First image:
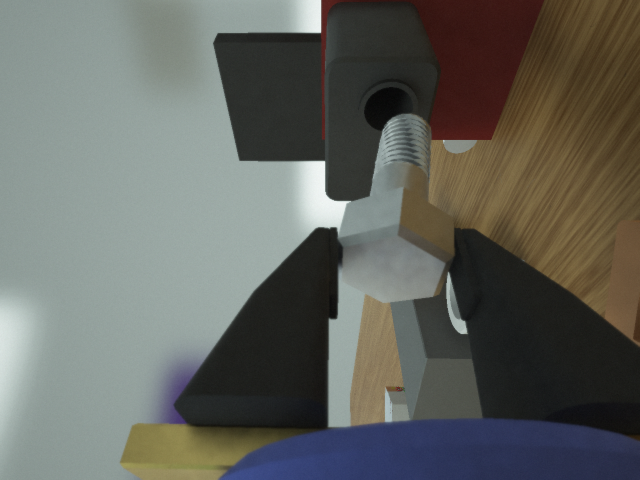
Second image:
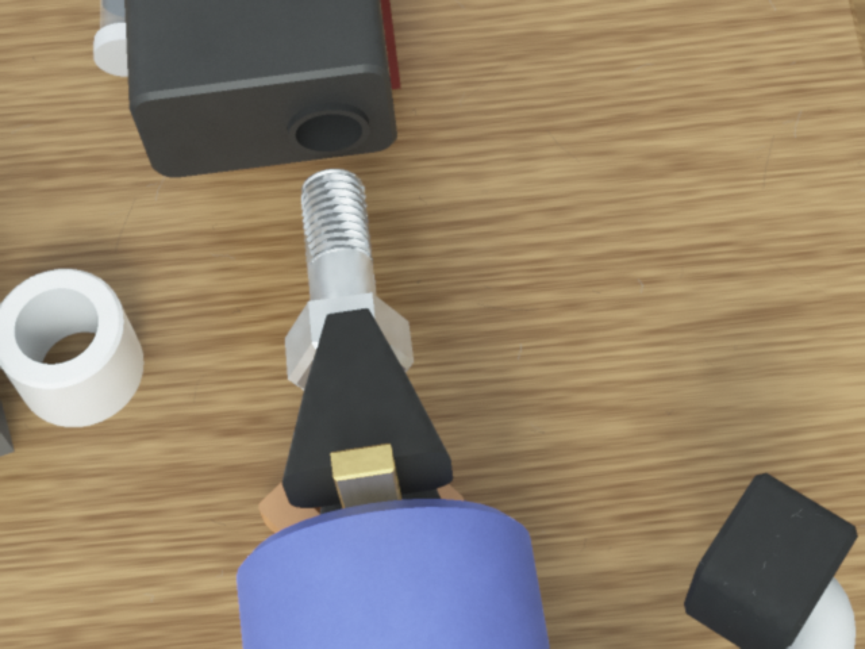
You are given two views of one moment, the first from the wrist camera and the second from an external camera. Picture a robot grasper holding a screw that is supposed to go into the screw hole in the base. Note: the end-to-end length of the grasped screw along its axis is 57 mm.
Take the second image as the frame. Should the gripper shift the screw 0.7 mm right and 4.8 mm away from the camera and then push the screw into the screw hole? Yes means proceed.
No. That move goes the wrong way. Swing the screw's back end 11 deg away from the camera, pivoting on its tip. Shift the screw 0.7 mm right and 4.8 mm towards the camera. Then slide it straight in.
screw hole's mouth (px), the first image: [388, 110]
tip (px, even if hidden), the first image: [406, 134]
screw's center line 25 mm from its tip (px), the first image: [400, 183]
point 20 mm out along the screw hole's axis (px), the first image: [394, 144]
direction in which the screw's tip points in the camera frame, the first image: [0.21, -0.73, 0.65]
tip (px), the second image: [332, 189]
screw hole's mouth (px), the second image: [329, 133]
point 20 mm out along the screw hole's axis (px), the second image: [336, 202]
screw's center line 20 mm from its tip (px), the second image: [338, 251]
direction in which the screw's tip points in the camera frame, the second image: [-0.11, -0.79, 0.60]
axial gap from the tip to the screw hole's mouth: 13.2 mm
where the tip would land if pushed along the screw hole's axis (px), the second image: [327, 143]
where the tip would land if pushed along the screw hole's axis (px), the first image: [401, 112]
